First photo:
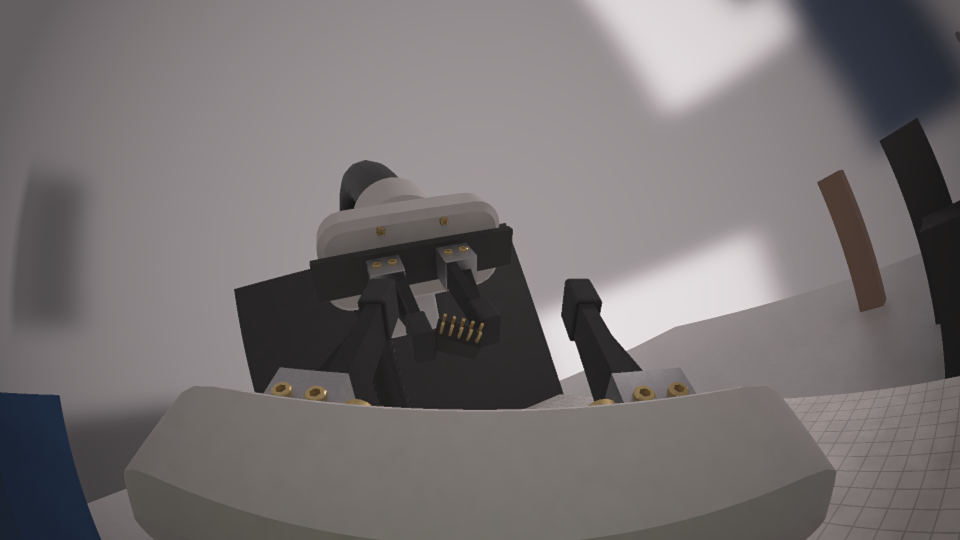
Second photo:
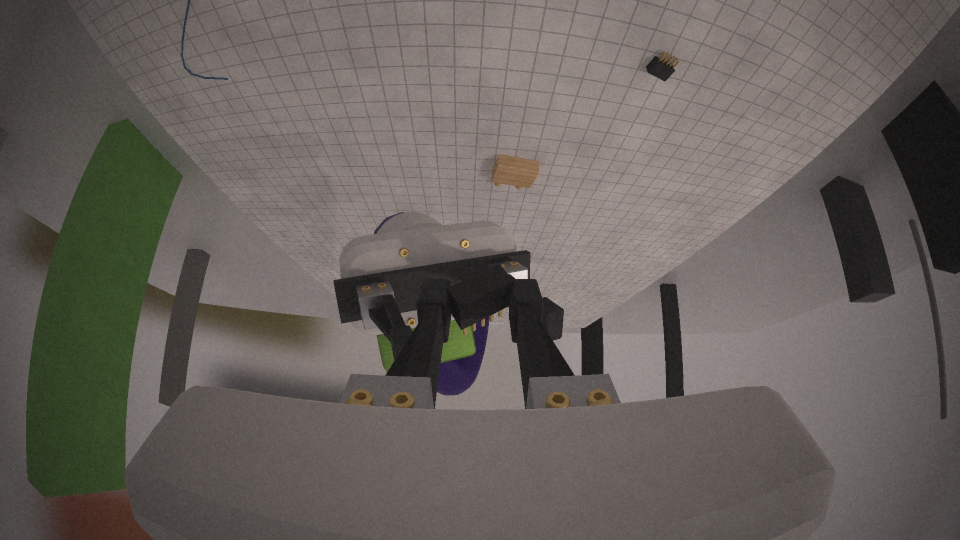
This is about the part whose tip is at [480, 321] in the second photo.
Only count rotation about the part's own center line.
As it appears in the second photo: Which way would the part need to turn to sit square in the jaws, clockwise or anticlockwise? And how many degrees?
clockwise, 30°

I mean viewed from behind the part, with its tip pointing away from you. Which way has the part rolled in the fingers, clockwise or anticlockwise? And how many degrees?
anticlockwise, 30°

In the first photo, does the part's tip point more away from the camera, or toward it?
toward

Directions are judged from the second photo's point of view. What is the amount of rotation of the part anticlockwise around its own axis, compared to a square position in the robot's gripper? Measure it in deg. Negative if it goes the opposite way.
+30

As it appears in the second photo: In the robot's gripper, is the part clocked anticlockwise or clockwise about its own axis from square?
anticlockwise
